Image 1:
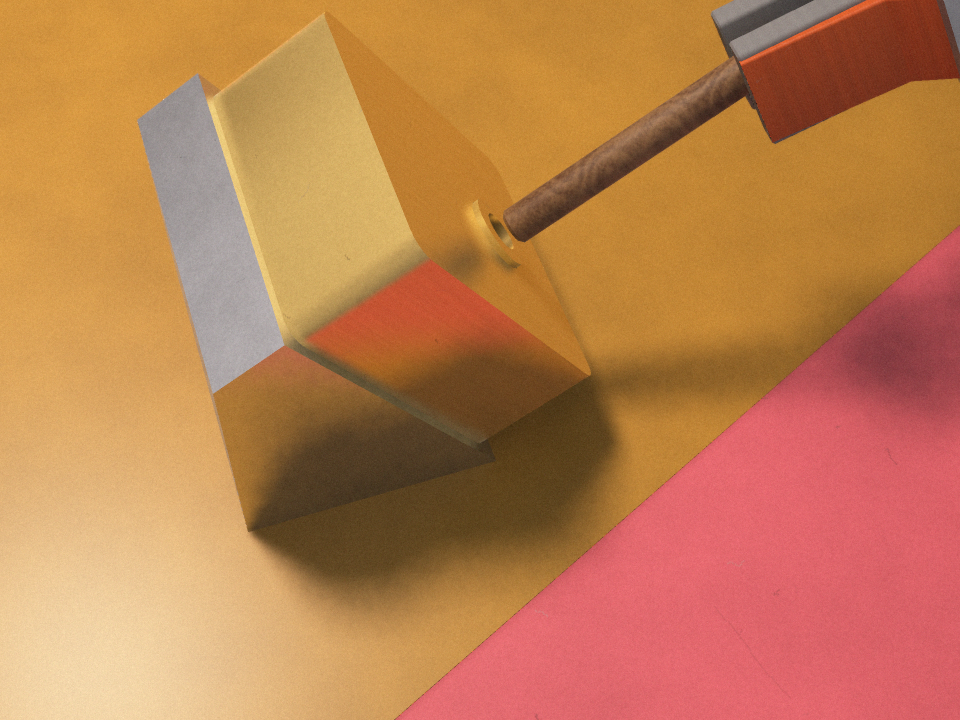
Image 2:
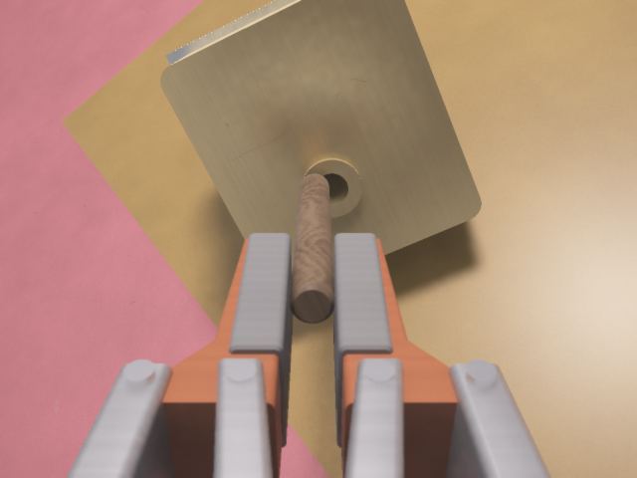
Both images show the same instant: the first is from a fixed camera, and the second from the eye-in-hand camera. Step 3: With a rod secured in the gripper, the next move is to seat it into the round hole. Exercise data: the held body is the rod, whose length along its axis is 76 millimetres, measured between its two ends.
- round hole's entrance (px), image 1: (501, 231)
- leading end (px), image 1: (511, 228)
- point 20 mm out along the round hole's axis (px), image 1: (568, 185)
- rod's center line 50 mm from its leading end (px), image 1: (689, 109)
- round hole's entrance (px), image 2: (331, 189)
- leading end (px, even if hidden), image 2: (314, 186)
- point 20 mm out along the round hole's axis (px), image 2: (333, 211)
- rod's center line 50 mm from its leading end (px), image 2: (313, 252)
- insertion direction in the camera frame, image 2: [0.00, -0.39, 0.92]
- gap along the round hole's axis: 3.8 mm
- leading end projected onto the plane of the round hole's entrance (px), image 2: (314, 183)
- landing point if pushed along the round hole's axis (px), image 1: (498, 237)
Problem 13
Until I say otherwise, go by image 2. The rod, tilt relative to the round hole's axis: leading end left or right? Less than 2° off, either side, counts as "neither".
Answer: neither
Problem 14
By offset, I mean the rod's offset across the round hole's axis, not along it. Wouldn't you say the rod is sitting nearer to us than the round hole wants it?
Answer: Yes
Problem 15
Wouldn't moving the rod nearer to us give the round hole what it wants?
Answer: No
